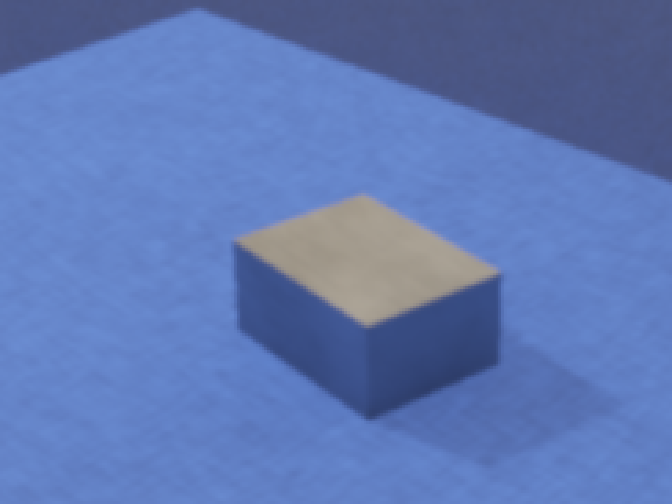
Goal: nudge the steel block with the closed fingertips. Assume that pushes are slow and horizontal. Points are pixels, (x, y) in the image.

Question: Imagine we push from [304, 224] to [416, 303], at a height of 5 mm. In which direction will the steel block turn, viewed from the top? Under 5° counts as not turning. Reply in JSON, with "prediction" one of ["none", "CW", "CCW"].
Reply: {"prediction": "CW"}

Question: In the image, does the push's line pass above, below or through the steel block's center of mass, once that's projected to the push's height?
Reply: Above it

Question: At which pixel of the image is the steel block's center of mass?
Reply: [365, 301]
